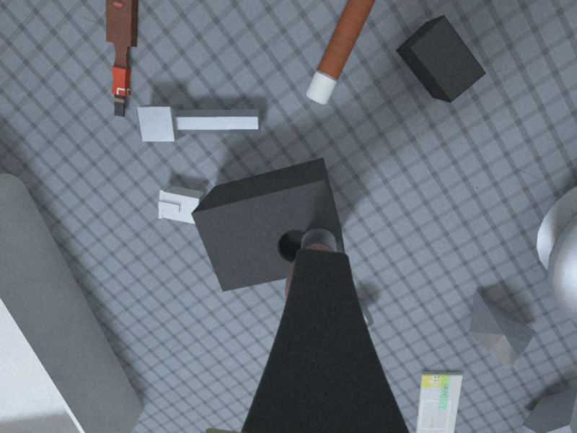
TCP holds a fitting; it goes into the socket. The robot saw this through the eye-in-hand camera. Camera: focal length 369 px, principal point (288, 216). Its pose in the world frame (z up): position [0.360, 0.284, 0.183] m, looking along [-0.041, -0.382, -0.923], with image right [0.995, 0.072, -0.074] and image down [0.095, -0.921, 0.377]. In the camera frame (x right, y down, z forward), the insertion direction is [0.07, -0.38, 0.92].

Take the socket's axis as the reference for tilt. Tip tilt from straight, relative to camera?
6° toward the camera.
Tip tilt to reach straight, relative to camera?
6° away from the camera.
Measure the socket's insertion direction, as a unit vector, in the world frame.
[0.00, 0.00, -1.00]
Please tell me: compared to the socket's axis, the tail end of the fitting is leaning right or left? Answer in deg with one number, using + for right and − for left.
0
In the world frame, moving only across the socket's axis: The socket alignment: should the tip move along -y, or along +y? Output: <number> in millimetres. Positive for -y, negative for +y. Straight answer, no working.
4.1
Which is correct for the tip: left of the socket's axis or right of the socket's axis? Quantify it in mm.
9.6 mm right
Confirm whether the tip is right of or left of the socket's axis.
right
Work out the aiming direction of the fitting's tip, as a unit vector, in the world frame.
[0.00, 0.10, -1.00]
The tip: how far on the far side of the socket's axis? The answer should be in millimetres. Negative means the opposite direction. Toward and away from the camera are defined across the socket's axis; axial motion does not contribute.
-3.8
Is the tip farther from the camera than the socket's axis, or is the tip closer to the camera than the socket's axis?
closer
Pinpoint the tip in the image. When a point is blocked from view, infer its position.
(318, 242)
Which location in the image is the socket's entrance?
(295, 246)
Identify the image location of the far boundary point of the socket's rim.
(295, 261)
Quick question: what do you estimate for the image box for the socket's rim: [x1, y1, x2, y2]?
[278, 231, 312, 261]
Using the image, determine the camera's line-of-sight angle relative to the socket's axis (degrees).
27
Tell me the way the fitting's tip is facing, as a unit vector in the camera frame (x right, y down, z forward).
[0.08, -0.47, 0.88]
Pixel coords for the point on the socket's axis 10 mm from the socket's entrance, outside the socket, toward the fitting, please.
(294, 257)
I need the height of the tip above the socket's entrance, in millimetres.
1.8
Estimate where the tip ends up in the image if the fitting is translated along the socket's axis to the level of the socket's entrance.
(318, 240)
